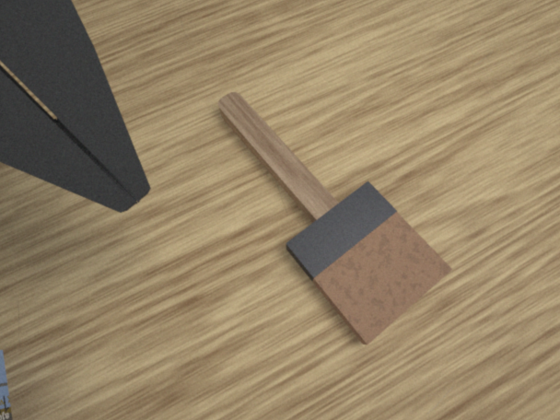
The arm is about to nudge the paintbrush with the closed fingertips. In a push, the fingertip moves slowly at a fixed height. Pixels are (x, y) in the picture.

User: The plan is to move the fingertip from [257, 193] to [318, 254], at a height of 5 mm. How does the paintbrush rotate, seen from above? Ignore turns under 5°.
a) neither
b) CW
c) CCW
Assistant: c
